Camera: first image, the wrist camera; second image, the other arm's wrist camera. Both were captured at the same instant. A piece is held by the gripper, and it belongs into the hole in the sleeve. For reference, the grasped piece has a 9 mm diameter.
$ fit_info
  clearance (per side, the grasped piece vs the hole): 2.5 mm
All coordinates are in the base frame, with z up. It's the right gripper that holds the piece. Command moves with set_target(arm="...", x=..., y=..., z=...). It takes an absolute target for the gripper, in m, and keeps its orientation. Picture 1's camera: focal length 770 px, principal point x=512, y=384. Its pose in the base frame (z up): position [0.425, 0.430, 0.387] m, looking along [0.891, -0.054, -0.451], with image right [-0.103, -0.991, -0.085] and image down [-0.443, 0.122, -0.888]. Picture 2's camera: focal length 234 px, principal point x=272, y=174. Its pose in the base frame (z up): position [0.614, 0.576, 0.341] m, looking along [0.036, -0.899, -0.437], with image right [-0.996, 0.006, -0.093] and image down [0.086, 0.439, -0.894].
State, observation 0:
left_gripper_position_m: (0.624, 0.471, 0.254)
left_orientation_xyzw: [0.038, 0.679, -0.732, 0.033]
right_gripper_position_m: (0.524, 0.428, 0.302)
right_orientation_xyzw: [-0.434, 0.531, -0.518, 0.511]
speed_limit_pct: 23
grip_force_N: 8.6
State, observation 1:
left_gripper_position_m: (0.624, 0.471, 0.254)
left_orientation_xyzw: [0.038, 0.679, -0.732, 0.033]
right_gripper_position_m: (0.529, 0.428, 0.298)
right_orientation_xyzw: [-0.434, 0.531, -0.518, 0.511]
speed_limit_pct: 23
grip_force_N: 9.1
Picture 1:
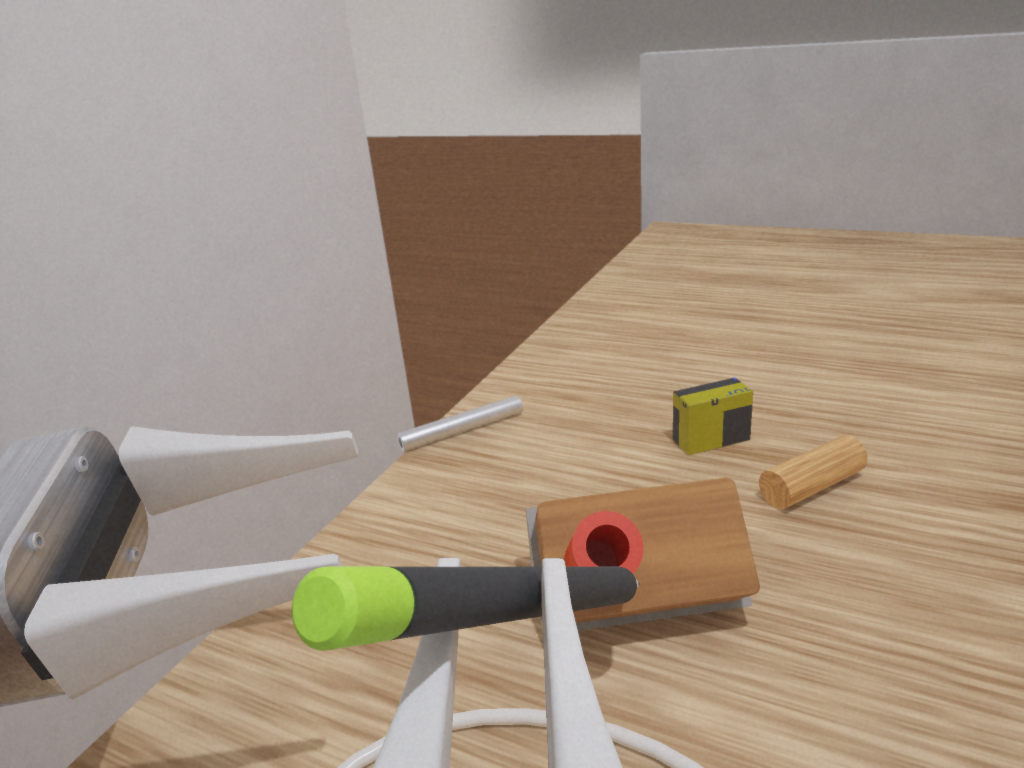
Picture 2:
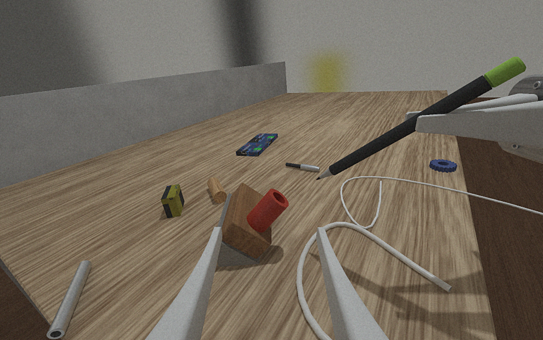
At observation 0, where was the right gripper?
(0.524, 0.428, 0.302)
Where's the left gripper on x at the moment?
0.624
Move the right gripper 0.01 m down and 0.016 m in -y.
set_target(arm="right", x=0.529, y=0.412, z=0.288)
